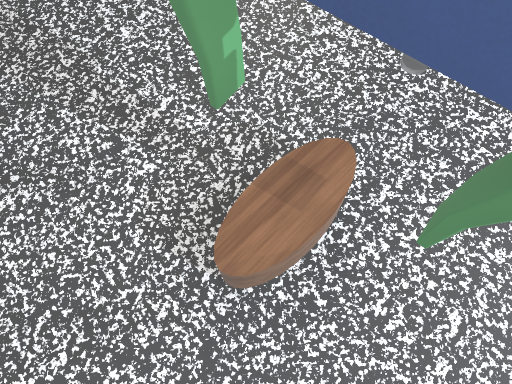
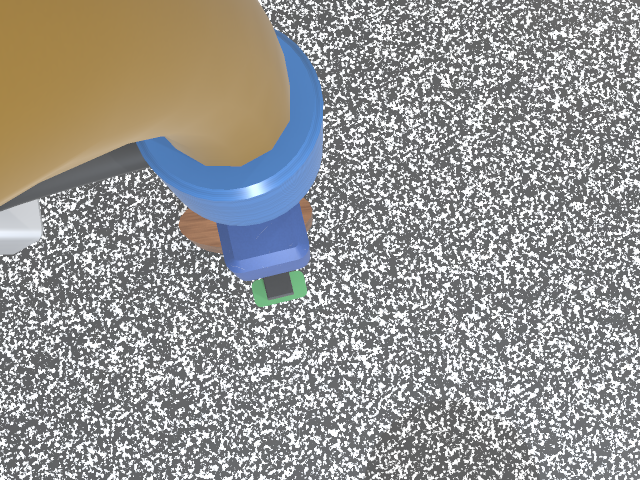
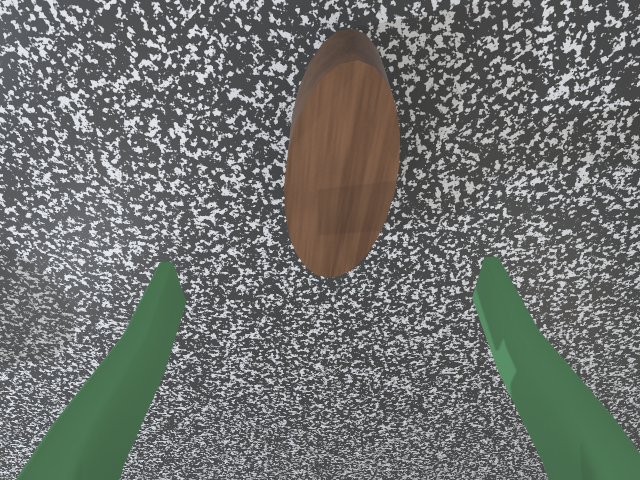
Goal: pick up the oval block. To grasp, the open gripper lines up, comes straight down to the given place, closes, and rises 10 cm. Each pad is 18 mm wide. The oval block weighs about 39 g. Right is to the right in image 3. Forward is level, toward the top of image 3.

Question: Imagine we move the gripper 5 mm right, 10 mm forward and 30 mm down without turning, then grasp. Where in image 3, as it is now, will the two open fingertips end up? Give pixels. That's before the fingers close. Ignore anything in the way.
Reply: (210, 196) and (474, 191)

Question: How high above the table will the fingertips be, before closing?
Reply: 26 mm

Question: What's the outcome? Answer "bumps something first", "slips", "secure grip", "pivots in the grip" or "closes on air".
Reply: secure grip

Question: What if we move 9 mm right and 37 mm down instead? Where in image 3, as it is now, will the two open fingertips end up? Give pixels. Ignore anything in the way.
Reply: (230, 208) and (474, 204)

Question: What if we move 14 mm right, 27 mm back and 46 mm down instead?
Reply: (254, 248) and (466, 245)

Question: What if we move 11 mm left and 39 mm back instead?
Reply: (170, 360) and (419, 357)

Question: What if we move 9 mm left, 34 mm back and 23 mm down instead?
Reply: (188, 300) and (416, 297)

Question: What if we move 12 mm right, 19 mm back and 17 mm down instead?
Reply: (237, 286) and (486, 282)
